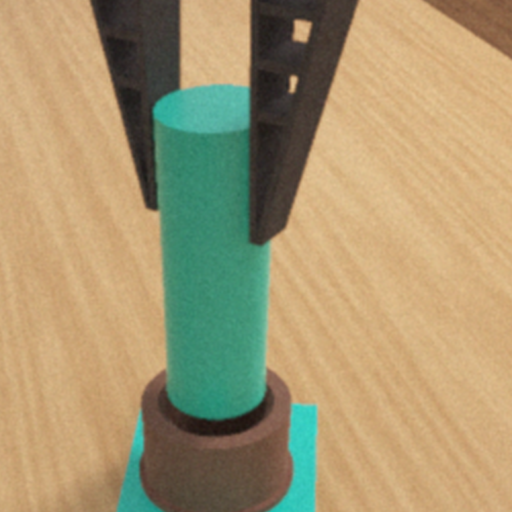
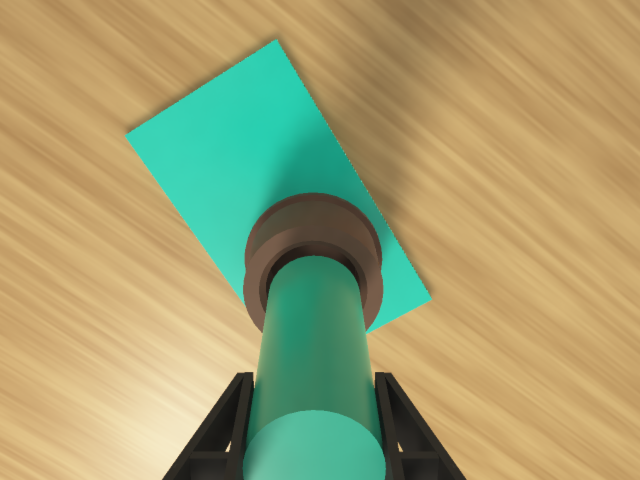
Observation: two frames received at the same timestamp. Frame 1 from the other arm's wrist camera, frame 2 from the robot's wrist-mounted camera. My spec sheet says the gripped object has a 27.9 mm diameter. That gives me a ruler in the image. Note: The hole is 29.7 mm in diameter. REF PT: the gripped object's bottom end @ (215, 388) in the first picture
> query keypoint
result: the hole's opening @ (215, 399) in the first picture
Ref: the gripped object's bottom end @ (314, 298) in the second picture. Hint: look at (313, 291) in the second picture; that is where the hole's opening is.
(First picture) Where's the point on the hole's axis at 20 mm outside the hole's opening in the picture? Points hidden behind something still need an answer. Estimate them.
(215, 340)

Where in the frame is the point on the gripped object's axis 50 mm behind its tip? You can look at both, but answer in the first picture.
(215, 224)

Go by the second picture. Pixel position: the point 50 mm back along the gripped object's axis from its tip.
(314, 389)

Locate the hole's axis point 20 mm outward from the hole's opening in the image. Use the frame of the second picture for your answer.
(313, 321)

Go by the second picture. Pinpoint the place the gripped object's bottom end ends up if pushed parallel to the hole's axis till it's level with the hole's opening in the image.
(314, 293)

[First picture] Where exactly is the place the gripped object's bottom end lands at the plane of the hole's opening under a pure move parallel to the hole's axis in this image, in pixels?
(215, 398)

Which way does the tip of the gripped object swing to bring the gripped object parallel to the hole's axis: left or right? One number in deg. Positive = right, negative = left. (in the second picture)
0
